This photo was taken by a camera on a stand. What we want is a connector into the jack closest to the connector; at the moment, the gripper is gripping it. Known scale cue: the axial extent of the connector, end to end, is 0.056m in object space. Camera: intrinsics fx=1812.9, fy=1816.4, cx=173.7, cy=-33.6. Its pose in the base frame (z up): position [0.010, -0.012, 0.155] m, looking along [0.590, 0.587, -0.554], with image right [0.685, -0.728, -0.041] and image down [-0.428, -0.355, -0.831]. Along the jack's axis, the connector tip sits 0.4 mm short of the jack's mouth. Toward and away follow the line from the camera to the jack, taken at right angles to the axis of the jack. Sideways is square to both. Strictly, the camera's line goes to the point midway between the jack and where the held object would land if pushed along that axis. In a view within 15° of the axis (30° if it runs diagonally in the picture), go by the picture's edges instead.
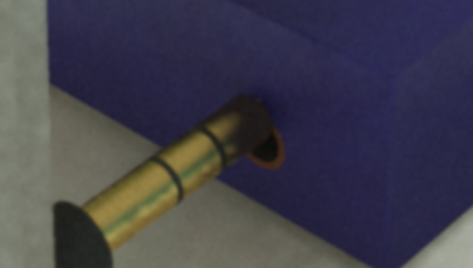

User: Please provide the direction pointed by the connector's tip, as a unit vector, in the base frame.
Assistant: [1.00, 0.00, 0.00]
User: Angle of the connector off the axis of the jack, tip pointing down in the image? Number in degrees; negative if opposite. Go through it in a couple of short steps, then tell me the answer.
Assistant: Tip at (257, 113)
30 mm back along its center line: (80, 240)
If it were straight, that would be at (80, 240)
The difference has a component of 0.3 px up in the image
At about 8.98 px/mm, that's 0.3 / 8.98 = 0.0 mm
Its back end leans asin(0.0 / 30) = 0° that way
=> 0
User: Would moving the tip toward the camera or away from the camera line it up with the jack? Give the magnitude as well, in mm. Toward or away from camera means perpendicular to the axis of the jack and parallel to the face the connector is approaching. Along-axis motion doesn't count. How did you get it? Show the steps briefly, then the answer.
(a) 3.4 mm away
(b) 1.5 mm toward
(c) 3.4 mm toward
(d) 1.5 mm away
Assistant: Tip at (257, 113), jack at (258, 138)
Gap along the axis ≈ 0.4 mm
Pushed straight in, it lands at (259, 111)
Its miss has a component of 16.2 px toward the camera
Scale that way ≈ 4.75 px/mm
Offset = 16.2 / 4.75 = 3.4 mm
=> a
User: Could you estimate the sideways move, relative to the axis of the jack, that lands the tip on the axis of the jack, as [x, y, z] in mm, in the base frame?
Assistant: [0.0, 0.2, -4.3]
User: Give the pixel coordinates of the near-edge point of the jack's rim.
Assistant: (271, 129)
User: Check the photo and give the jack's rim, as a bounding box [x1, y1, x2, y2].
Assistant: [238, 115, 279, 162]
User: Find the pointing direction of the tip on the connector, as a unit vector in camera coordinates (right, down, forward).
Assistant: [0.68, -0.43, 0.59]
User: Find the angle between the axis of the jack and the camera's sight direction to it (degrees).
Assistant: 55°
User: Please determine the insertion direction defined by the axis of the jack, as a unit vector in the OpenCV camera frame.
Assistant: [0.68, -0.43, 0.59]
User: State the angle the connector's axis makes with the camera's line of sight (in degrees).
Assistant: 54°
